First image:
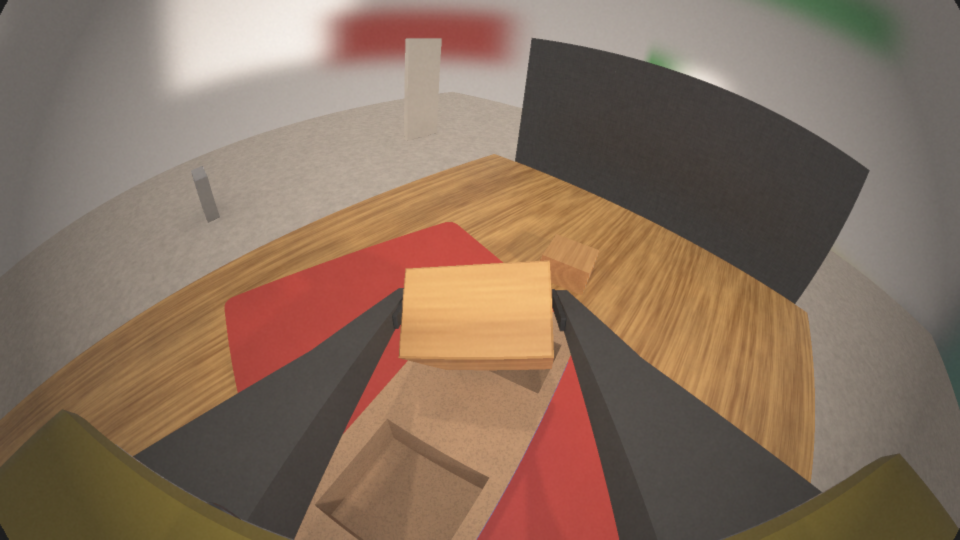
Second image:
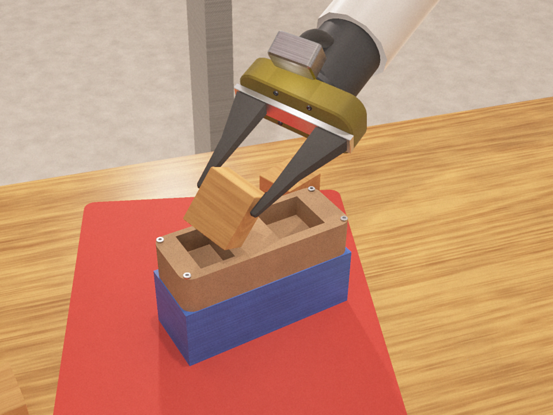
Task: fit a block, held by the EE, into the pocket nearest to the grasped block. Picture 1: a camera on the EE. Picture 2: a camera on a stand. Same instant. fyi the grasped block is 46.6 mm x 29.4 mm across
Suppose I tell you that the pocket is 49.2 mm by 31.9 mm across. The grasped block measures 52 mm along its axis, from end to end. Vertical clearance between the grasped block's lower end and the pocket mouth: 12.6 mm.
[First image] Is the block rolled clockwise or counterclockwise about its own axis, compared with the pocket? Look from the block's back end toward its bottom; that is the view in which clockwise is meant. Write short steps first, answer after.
Across its bottom, its midline runs from (448, 337) to (549, 335)
Matched to the pocket, that would run from (454, 316) to (544, 358)
So it's rolled about 26° counterclockwise
Answer: counterclockwise
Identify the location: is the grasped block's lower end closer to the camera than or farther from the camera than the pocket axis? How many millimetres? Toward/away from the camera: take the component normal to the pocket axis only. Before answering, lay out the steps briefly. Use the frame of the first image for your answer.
The first image: bottom at (497, 337), pocket at (504, 346)
The second image: bottom at (211, 233), pocket at (204, 246)
Let g be the gap along the axis, d the offset away from the first image's camera, and s the offset to the right in the first image
s ≈ -3.7 mm
In the first image it looks 3.6 mm out along the axis: 0.62 g + 0.78 d + 0.01 s = 3.6
In the second image it looks 10.4 mm out along the axis: 0.78 g - 0.42 d + 0.47 s = 10.4
Solving: g = 12.7 mm, d = -5.4 mm
Answer: closer, 5.4 mm
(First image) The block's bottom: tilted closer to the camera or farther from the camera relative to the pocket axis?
farther
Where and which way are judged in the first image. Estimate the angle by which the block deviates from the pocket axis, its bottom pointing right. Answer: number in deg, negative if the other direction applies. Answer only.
9
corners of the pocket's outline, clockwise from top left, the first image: (475, 307), (561, 344), (538, 393), (442, 347)
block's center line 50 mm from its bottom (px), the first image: (474, 311)
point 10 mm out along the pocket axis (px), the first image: (507, 333)
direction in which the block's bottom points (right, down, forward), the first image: [0.19, 0.35, 0.92]
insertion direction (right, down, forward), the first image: [-0.09, 0.77, 0.63]
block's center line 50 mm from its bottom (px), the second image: (240, 183)
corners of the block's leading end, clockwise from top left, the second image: (183, 219), (200, 217), (239, 247), (224, 250)
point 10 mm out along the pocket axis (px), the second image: (204, 236)
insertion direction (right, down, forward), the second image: [-0.01, 0.81, 0.59]
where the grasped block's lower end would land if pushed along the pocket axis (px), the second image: (212, 245)
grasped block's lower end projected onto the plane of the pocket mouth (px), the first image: (494, 354)
